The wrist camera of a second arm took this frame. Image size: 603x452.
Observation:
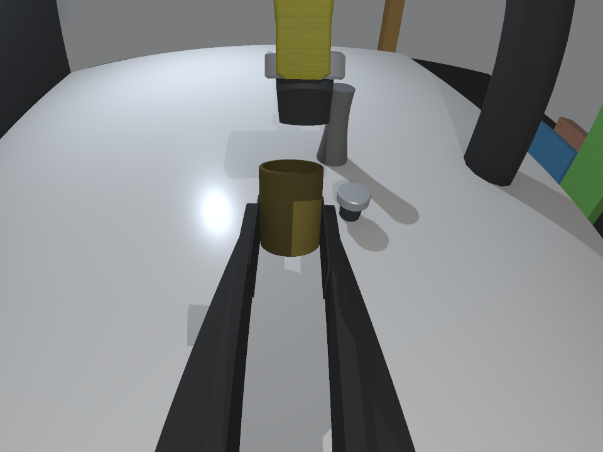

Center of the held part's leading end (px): (304, 121)
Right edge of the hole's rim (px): (320, 166)
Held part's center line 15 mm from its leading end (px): (304, 82)
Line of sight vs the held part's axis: 81.5°
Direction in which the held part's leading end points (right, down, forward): [-0.01, 0.88, 0.48]
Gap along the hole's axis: 16.0 mm
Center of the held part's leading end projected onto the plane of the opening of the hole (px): (303, 162)
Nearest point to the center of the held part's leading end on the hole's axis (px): (292, 122)
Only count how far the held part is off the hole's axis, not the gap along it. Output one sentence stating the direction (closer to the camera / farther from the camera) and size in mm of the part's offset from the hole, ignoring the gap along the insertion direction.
The part is 6.9 mm farther from the camera.
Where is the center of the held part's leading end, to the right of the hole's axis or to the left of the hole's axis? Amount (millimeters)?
Right, 4.4 mm
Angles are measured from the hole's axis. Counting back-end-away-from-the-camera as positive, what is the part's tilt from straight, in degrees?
-3.9 degrees
